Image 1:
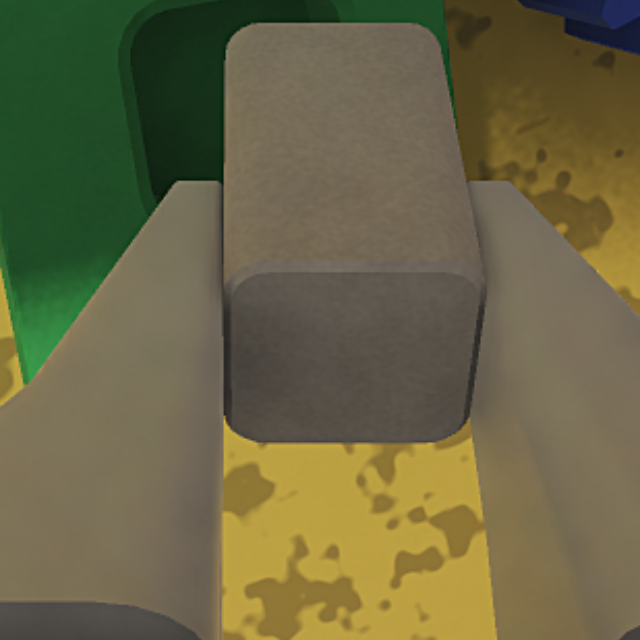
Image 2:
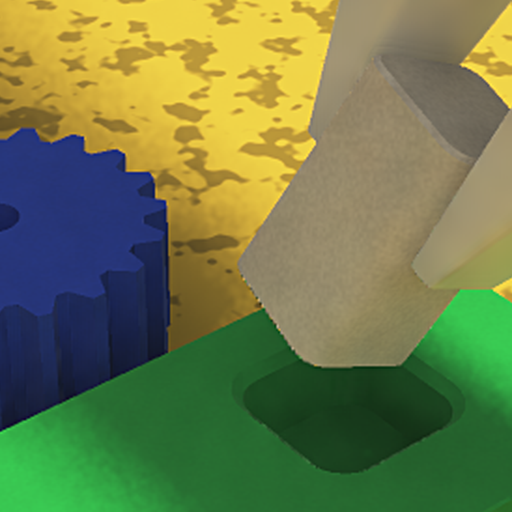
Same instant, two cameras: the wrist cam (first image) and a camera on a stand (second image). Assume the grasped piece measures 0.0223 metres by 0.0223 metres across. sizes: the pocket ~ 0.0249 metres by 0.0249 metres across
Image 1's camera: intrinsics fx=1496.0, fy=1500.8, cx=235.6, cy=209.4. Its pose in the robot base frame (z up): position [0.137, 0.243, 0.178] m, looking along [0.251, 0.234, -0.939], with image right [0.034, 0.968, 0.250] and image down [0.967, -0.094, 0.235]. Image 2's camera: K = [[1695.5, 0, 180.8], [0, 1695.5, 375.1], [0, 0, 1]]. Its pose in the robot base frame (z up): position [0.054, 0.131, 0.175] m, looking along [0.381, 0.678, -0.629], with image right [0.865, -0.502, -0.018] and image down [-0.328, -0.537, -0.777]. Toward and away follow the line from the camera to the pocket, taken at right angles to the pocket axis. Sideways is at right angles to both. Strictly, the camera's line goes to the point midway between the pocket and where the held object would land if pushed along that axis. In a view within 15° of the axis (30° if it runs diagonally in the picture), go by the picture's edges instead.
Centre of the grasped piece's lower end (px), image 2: [319, 314]
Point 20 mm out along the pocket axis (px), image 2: [354, 284]
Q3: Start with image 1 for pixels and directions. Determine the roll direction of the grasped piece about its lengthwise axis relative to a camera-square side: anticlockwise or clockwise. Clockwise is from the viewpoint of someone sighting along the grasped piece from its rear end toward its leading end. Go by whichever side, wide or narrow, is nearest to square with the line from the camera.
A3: Clockwise
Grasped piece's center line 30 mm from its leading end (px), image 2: [433, 155]
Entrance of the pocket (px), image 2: [347, 395]
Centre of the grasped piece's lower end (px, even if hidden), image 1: [330, 108]
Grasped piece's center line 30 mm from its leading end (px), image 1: [346, 299]
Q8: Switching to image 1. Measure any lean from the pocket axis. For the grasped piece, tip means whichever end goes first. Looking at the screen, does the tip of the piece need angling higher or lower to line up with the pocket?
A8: Lower
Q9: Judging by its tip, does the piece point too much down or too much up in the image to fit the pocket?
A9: up
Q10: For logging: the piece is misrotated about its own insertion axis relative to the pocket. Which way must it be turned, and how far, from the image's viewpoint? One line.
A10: counterclockwise 5 degrees
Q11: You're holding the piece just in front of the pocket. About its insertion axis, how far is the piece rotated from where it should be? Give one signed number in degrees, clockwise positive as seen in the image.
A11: +5°
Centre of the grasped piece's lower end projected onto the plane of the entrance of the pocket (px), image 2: [316, 378]
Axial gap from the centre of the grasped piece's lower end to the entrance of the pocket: 11.9 mm
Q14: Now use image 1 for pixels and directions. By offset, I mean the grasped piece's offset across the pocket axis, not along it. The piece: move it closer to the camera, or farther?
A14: Closer
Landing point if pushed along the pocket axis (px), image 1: [297, 90]
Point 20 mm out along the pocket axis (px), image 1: [301, 142]
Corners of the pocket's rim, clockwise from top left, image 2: [228, 385], [355, 322], [469, 404], [338, 475]
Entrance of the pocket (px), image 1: [250, 108]
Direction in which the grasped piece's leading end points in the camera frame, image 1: [0.00, -0.63, 0.77]
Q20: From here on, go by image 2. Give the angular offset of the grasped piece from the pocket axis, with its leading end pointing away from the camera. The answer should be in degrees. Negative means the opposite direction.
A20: -3
